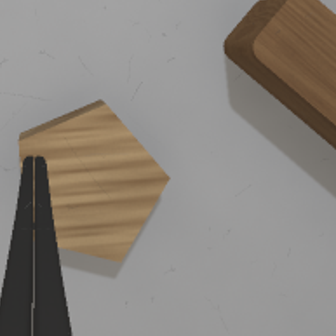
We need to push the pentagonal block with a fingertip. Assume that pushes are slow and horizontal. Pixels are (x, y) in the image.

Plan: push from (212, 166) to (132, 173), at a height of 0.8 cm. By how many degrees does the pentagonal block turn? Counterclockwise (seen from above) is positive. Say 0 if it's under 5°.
0
